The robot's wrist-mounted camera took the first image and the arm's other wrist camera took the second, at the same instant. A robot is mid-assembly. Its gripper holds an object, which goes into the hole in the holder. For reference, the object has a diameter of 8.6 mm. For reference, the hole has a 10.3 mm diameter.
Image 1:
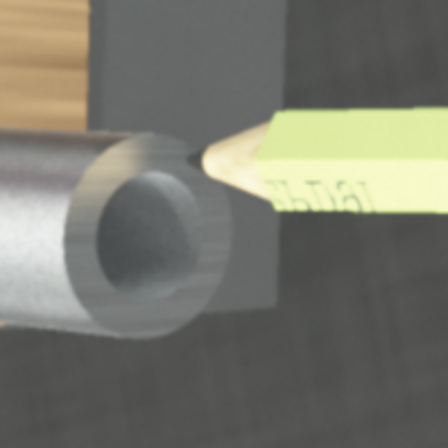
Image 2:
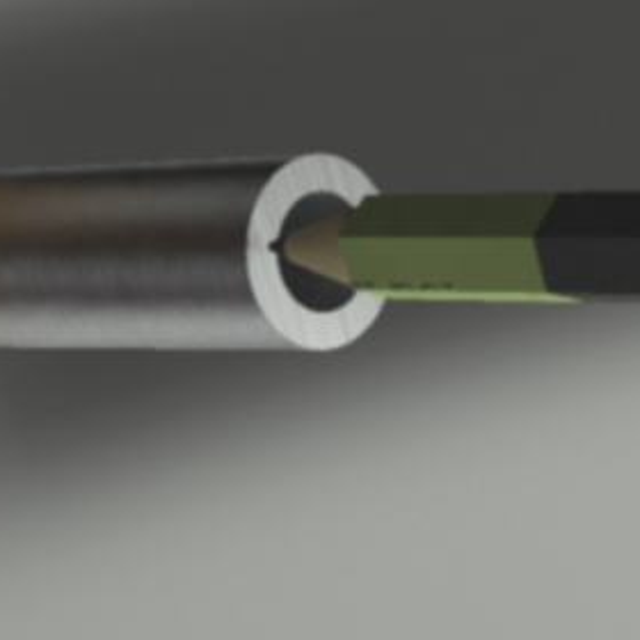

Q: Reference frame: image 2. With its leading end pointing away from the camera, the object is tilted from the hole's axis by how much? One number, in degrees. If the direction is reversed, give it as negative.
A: +2
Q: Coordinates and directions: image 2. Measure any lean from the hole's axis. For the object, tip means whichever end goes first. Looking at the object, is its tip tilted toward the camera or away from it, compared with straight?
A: away
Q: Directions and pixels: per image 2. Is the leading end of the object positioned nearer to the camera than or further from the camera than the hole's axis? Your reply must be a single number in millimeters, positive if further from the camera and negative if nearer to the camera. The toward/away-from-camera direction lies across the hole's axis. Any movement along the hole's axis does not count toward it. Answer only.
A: -7
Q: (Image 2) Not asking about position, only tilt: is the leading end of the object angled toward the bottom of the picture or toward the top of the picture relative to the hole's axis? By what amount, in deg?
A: Up, 1°
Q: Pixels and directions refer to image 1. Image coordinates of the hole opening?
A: [151, 236]
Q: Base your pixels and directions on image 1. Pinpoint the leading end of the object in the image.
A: [190, 160]
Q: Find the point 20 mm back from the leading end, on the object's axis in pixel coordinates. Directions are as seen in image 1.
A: [377, 160]
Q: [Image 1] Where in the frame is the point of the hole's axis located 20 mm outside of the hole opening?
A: [338, 252]
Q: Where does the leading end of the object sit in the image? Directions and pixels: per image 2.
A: [271, 246]
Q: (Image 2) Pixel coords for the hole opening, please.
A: [323, 251]
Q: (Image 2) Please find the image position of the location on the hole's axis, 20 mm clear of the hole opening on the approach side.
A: [513, 248]
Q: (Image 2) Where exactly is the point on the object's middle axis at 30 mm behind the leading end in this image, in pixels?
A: [562, 247]
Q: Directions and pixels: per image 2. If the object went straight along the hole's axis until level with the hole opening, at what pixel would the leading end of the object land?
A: [261, 246]
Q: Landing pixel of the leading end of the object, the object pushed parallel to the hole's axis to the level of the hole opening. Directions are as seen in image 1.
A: [181, 160]
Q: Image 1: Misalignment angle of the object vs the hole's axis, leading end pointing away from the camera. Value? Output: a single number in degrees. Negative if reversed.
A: 0
